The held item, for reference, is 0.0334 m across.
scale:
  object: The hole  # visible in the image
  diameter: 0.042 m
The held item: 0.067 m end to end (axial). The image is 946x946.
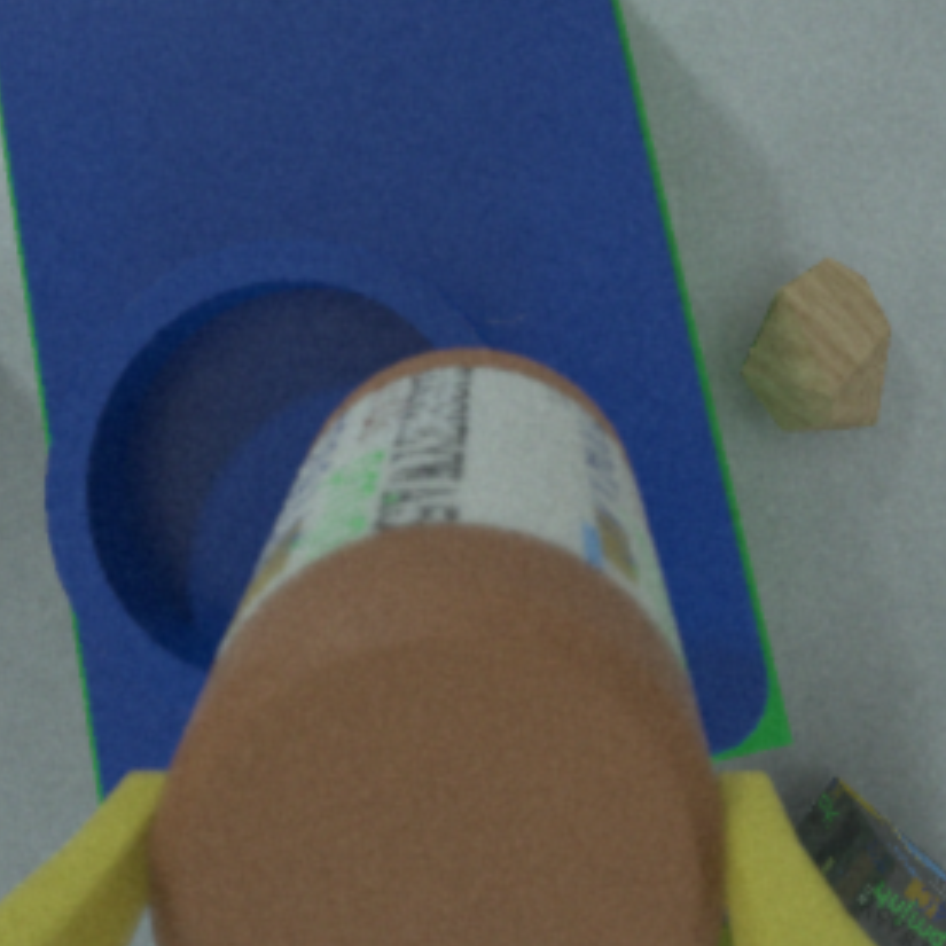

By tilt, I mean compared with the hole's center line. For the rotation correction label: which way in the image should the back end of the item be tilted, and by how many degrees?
Left, 2°
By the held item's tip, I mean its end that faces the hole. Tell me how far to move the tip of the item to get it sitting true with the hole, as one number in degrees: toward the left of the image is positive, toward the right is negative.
-2°
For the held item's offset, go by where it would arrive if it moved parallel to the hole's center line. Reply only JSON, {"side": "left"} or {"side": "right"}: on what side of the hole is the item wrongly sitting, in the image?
{"side": "right"}
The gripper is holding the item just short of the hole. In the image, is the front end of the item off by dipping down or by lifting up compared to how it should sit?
up
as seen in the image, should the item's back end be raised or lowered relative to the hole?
it should be raised.
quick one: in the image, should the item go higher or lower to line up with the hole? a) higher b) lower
a
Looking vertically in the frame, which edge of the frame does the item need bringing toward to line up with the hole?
The top edge
